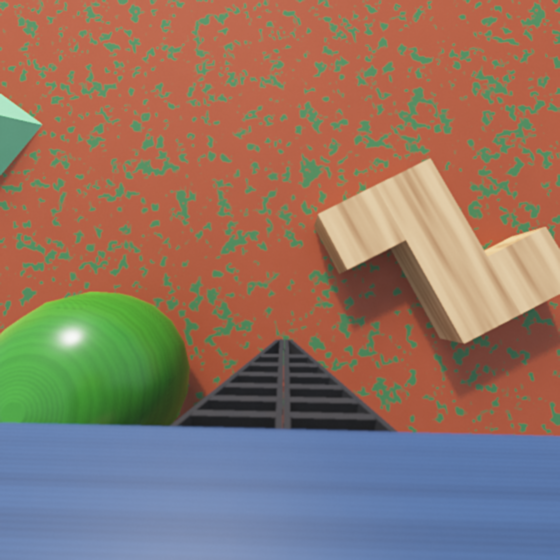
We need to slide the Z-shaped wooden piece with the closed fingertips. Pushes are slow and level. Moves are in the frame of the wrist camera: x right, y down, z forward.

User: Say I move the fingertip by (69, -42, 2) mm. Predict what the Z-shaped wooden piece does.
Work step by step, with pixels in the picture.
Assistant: The push goes from (284, 345) to (450, 243).
In the picture, it goes mostly right.
The center of mass is at (435, 251). Projected to the push's height, it's at (440, 250).
The push's line passes through the center of mass.
Pushing right, through the center of mass, slides it with almost no turn.
Answer: It slides along with almost no turn.

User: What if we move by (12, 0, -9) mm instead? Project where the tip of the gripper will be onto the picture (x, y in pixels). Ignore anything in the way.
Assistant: (316, 351)
